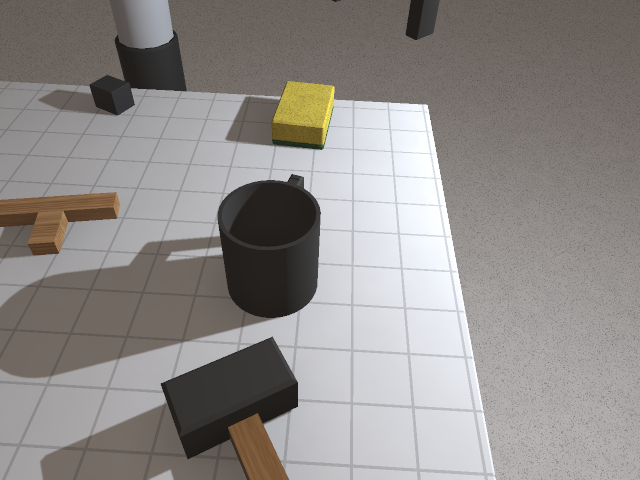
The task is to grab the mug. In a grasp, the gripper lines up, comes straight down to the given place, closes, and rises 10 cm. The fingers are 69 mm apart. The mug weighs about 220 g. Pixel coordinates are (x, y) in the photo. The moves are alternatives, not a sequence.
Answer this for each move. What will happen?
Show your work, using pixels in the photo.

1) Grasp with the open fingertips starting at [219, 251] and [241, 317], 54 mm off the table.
Way in: a finger hits the mug at [219, 223].
Answer: A finger hits the mug on the way in.

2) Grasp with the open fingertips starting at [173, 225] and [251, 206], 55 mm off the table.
Way in: a finger hits the mug at [263, 183].
Answer: A finger hits the mug on the way in.
